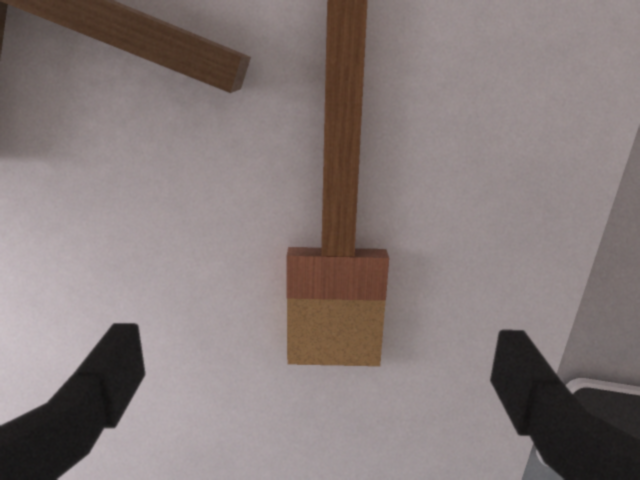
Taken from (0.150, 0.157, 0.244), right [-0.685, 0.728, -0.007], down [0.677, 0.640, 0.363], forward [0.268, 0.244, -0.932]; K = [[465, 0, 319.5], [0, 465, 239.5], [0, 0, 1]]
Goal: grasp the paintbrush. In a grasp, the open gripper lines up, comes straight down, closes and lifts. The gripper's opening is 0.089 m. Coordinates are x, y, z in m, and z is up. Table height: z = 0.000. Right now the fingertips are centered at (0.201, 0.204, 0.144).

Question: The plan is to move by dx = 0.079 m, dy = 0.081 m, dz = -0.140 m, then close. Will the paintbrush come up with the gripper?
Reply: No.
